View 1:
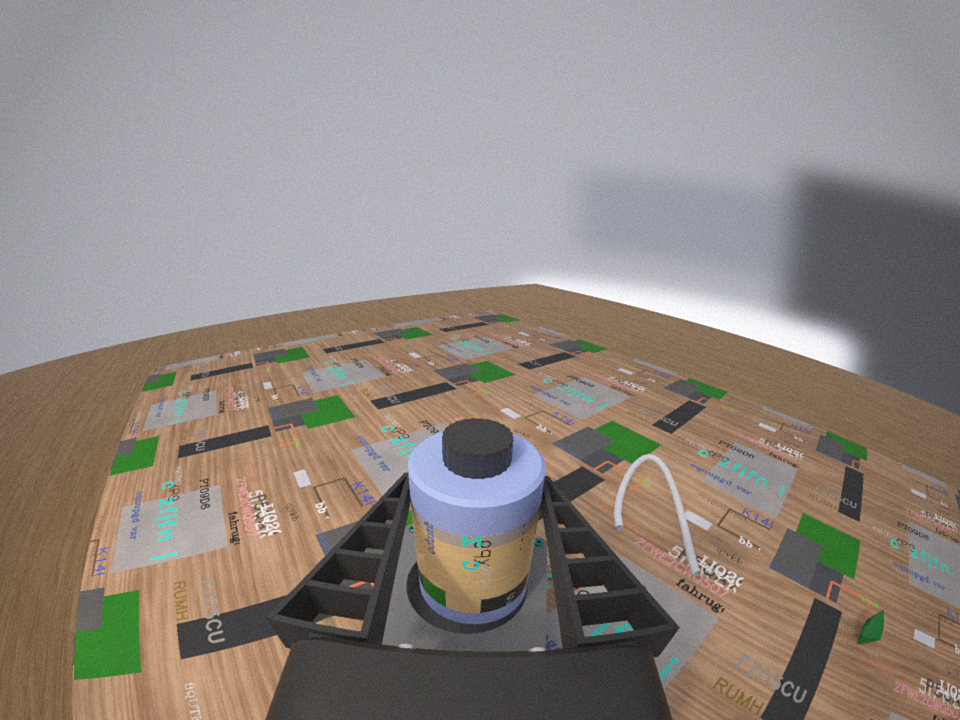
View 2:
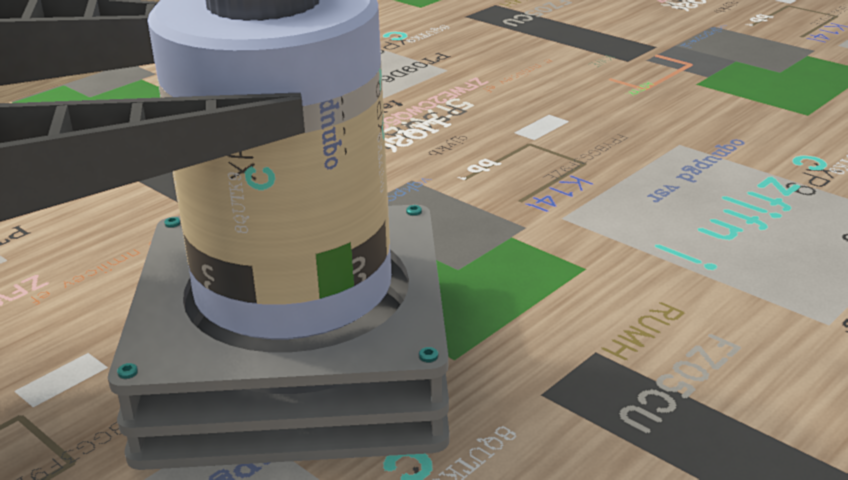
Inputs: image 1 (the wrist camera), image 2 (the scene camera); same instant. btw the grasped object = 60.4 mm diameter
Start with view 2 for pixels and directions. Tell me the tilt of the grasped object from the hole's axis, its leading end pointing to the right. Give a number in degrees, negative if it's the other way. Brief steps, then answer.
Leading end at [293, 284]
50 mm back along its center line: [278, 137]
If it were straight, that would be at [277, 137]
The difference has a component of 0.0 px to the right
At about 3.56 px/mm, that's 0.0 / 3.56 = 0.0 mm
Its tail end leans asin(0.0 / 50) = 0° that way
Answer: 0
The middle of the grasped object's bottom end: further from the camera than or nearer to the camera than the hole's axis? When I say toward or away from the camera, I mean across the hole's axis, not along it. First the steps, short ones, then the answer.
View 2: leading end at [293, 284], hole at [296, 284]
View 1: leading end at [473, 582], hole at [466, 583]
Let g be the gap along the axis, d the offset away from view 2's camera, and s the offset to the right in view 2
s ≈ -1.0 mm
In view 2 it looks 0.1 mm out along the axis: 0.84 g + 0.54 d = 0.1
In view 1 it looks 3.6 mm across the axis (right is positive): -1.0 d + 0.05 s = 3.6
Solving: g = 2.5 mm, d = -3.6 mm
Answer: Nearer
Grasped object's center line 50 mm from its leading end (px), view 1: [475, 523]
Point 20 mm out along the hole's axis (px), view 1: [467, 562]
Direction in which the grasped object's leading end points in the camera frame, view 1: [-0.03, 0.94, 0.34]
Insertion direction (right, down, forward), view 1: [-0.02, 0.94, 0.34]
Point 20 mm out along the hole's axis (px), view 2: [291, 229]
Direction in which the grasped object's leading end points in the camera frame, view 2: [0.02, 0.86, 0.52]
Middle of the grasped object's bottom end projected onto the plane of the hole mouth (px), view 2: [294, 291]
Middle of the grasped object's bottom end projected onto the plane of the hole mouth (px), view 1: [473, 585]
